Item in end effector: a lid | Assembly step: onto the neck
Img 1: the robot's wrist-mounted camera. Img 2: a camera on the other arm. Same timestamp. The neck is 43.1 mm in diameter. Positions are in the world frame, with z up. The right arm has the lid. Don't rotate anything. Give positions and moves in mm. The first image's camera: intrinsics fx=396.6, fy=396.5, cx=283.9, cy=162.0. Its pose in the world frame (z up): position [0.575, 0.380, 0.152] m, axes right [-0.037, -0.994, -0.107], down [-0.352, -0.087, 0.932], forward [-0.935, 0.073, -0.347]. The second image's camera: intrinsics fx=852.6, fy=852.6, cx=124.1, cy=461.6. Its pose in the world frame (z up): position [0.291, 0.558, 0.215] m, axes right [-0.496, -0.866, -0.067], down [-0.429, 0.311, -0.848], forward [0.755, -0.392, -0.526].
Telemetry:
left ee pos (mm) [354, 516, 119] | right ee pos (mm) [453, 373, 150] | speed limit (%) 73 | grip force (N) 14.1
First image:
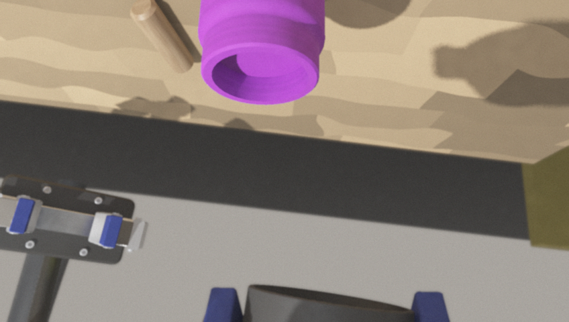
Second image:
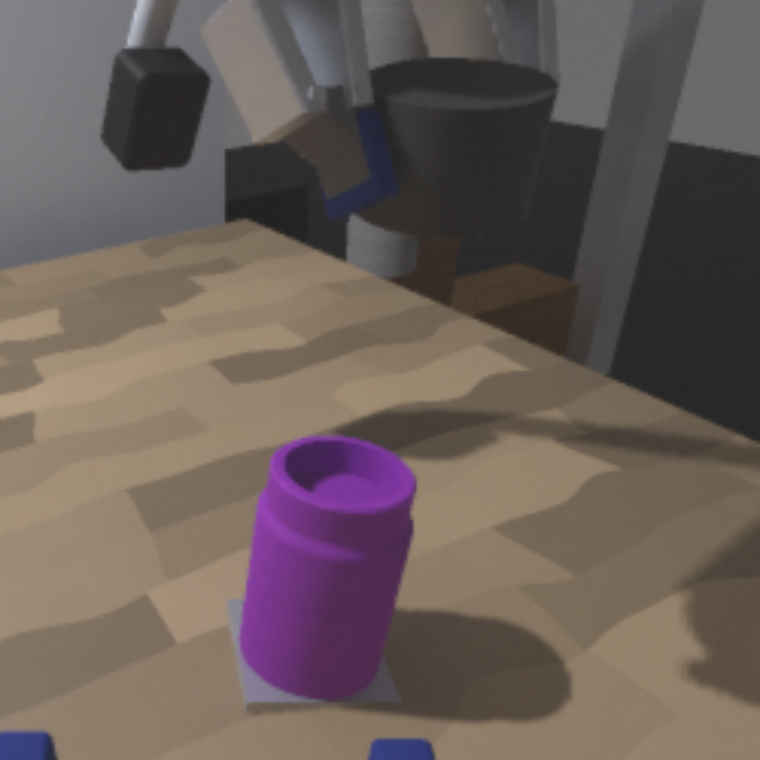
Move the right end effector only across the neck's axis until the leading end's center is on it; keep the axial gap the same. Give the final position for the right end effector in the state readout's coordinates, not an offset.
[445, 396, 152]
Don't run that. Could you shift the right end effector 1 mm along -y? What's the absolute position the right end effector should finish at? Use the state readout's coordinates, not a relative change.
[453, 372, 150]
